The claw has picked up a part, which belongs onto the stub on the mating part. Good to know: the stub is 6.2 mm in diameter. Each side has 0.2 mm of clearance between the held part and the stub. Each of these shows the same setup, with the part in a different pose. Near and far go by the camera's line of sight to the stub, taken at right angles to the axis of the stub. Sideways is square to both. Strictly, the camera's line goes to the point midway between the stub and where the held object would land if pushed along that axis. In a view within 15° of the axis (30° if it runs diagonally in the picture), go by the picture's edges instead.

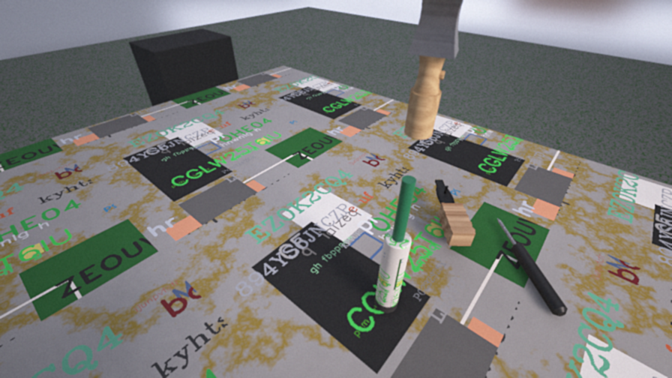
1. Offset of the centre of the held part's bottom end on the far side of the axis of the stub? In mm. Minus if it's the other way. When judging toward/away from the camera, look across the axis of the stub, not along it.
0.0
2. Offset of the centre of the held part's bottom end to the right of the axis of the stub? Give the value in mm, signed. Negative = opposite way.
0.0
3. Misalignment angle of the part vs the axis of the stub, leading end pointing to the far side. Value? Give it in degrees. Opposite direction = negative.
0
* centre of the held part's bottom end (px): (417, 133)
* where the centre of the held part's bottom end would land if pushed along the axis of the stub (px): (409, 179)

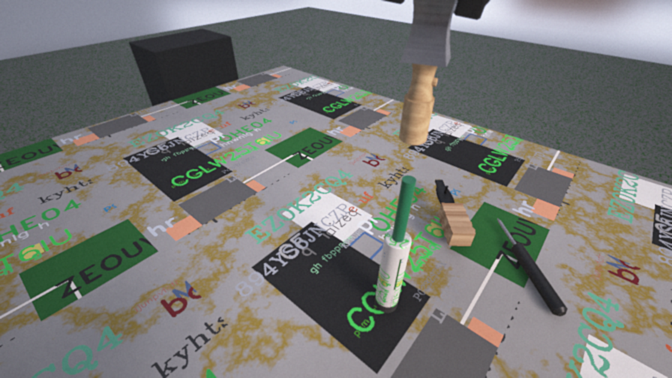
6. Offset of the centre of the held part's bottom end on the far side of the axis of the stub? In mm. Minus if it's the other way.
0.1
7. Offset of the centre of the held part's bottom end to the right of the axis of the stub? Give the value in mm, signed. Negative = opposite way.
-1.7
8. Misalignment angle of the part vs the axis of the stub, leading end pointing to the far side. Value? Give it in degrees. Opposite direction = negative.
0
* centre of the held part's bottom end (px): (412, 138)
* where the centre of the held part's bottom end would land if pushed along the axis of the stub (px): (405, 178)

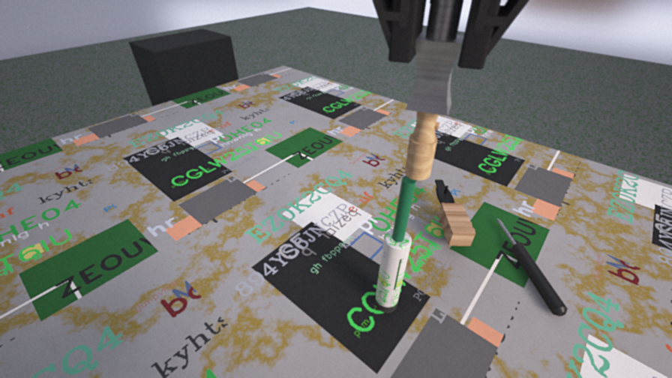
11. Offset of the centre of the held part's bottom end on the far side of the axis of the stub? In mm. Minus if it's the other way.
1.1
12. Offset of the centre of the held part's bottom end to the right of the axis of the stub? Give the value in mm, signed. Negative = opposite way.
2.8
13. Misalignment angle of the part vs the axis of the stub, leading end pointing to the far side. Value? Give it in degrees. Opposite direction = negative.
0
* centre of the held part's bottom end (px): (417, 173)
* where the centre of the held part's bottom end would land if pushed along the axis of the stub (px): (416, 179)

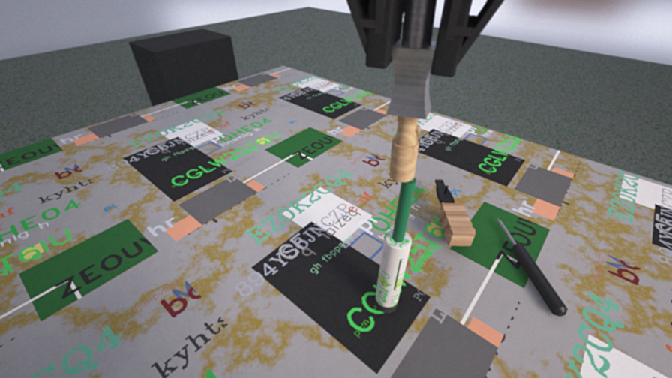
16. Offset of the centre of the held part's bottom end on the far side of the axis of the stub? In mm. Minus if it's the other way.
1.5
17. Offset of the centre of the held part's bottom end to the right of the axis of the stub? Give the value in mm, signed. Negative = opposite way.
-3.4
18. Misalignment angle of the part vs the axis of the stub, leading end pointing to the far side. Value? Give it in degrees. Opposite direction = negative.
0
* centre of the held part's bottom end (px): (401, 175)
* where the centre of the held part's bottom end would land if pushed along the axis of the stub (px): (401, 176)

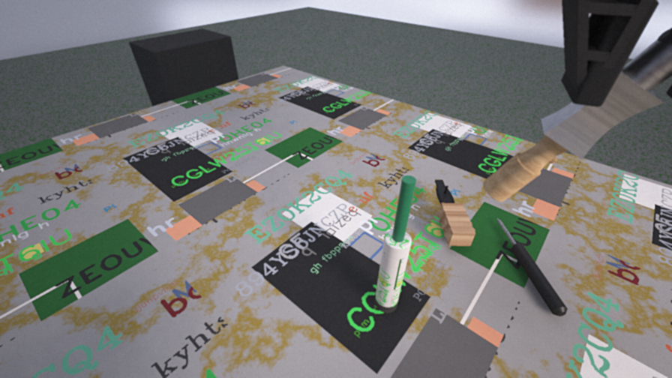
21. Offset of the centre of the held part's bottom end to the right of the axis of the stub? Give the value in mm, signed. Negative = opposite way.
33.2
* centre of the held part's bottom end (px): (493, 191)
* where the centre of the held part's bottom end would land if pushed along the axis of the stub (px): (491, 195)

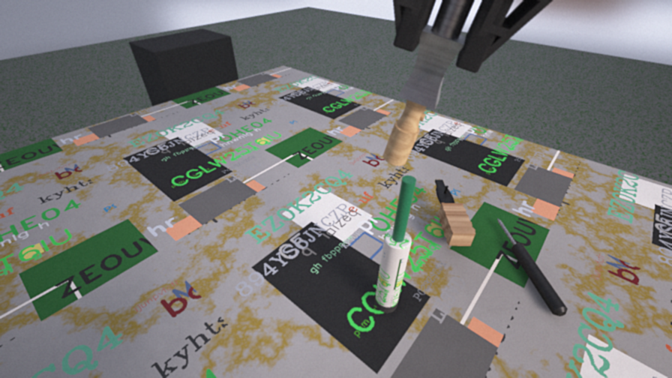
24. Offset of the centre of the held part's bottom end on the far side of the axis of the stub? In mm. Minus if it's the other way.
8.4
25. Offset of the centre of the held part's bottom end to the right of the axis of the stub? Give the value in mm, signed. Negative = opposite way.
-7.8
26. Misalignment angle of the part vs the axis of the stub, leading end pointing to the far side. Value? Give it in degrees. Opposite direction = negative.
1
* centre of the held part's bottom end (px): (394, 158)
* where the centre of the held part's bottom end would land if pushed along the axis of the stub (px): (393, 166)

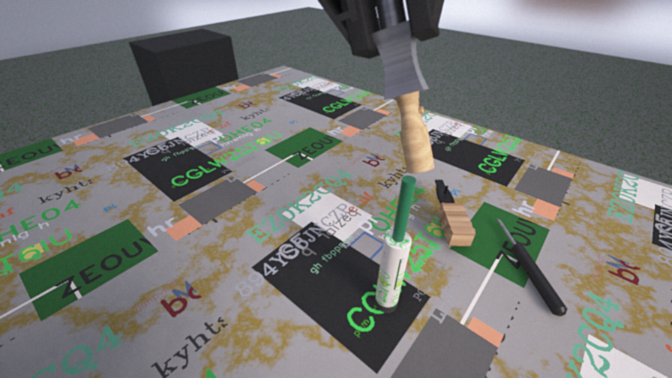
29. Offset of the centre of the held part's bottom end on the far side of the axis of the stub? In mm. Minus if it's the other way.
-4.6
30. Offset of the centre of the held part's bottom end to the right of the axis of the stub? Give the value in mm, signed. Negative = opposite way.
3.8
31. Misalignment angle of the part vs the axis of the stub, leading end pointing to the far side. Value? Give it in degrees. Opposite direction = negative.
-21
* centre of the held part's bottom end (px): (420, 169)
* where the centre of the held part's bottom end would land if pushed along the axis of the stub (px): (417, 187)
